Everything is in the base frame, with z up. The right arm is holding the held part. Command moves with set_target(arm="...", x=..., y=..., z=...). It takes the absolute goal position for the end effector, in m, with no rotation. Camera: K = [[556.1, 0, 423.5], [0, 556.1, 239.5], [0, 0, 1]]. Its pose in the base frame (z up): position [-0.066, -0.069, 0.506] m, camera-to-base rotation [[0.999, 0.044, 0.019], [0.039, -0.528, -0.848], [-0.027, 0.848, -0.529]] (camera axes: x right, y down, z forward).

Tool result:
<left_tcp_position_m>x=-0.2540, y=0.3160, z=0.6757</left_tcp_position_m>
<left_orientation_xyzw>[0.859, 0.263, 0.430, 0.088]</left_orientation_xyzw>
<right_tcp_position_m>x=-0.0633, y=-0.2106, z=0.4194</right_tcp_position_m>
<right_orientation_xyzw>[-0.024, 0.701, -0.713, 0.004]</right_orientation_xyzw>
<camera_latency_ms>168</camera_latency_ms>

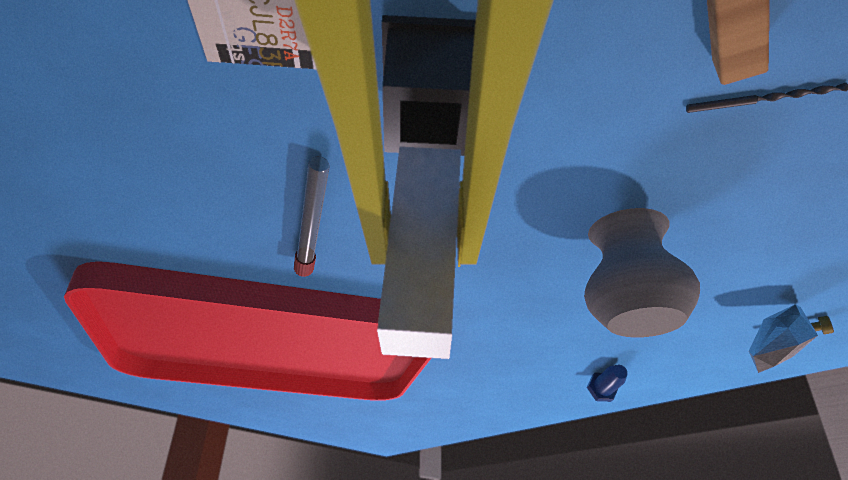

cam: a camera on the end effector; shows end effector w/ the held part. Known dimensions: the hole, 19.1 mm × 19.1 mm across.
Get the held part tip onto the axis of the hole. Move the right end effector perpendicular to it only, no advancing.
set_target(arm="right", x=-0.0640, y=-0.2048, z=0.4194)

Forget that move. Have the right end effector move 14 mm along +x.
set_target(arm="right", x=-0.0493, y=-0.2106, z=0.4194)
